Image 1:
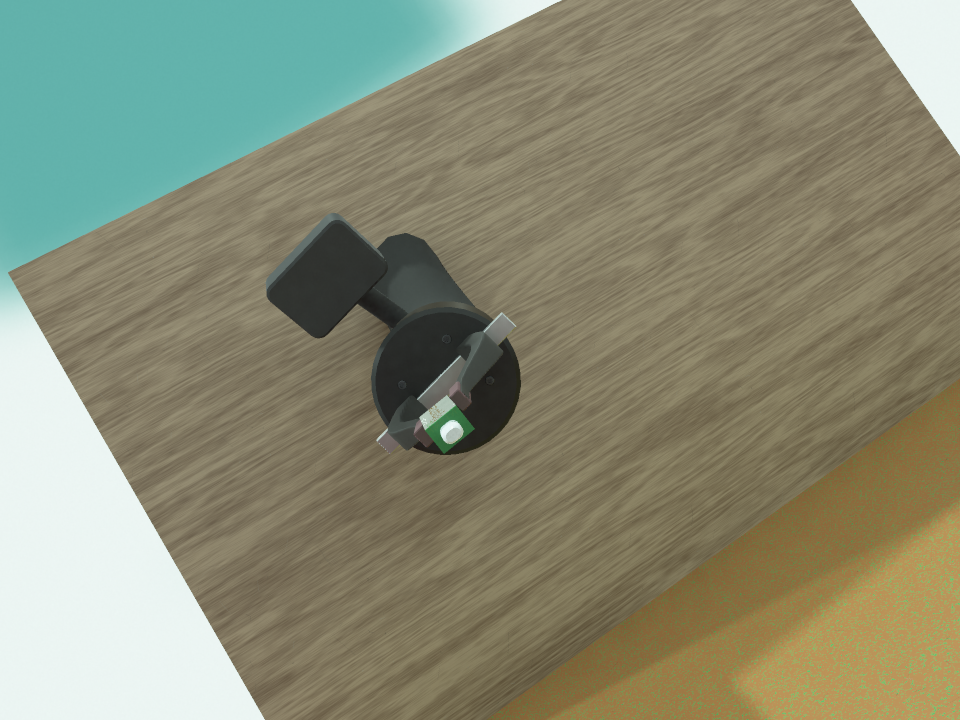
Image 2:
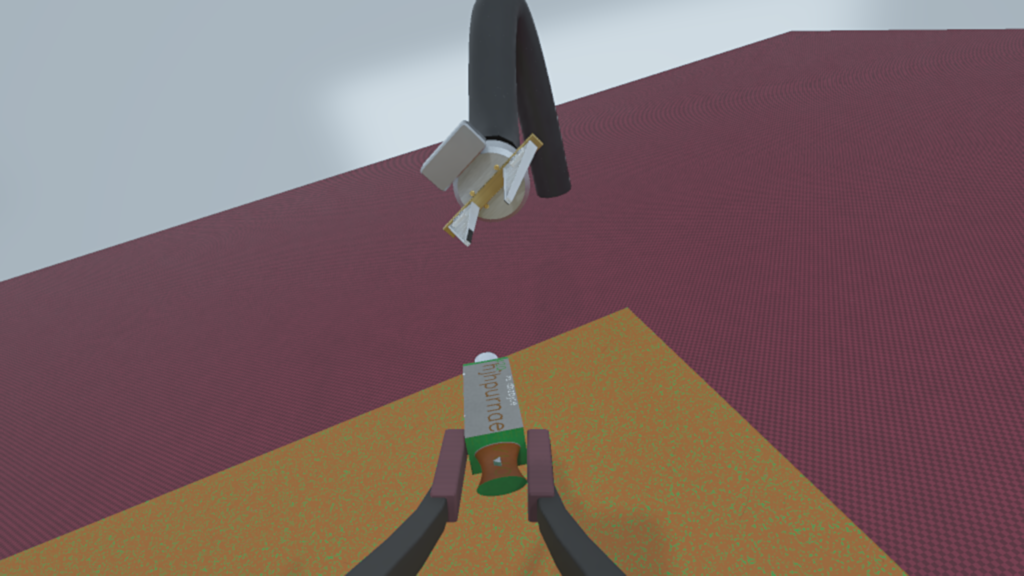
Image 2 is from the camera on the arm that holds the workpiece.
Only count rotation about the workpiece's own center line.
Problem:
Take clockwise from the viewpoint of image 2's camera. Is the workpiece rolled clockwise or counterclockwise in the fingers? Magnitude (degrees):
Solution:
8 deg counterclockwise
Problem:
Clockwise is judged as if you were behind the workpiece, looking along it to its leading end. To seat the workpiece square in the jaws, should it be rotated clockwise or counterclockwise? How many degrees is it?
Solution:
8 deg clockwise
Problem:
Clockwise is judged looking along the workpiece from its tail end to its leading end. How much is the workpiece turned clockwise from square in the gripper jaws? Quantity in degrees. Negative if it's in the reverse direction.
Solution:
-8
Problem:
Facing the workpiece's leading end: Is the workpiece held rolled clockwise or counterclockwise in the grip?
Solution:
Clockwise
